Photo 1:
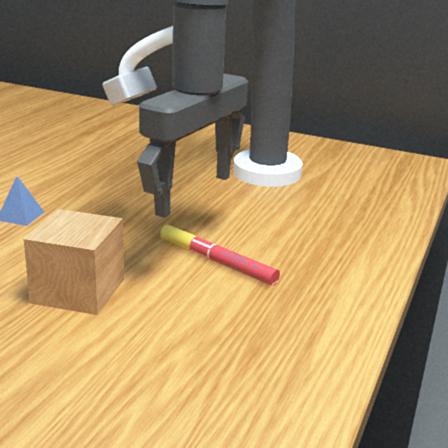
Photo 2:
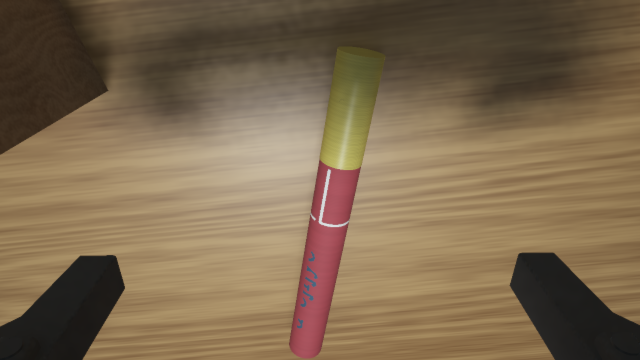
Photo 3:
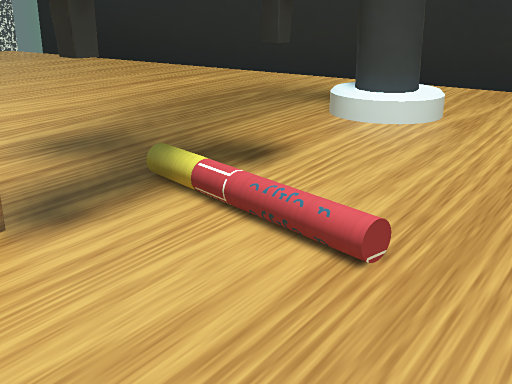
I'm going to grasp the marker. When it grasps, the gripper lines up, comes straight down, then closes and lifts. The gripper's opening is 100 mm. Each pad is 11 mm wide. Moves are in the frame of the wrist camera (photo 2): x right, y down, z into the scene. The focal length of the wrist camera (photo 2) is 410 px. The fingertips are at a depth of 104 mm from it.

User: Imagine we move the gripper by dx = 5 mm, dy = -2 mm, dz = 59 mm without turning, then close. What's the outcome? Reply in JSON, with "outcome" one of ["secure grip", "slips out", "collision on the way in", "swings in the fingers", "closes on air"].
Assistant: {"outcome": "slips out"}

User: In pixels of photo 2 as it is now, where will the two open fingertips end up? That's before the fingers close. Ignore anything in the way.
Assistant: [204, 234] and [455, 233]

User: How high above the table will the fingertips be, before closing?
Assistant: 14 mm

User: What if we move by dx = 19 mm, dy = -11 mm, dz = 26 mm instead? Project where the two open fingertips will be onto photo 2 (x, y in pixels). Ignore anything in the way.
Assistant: [220, 220] and [533, 219]
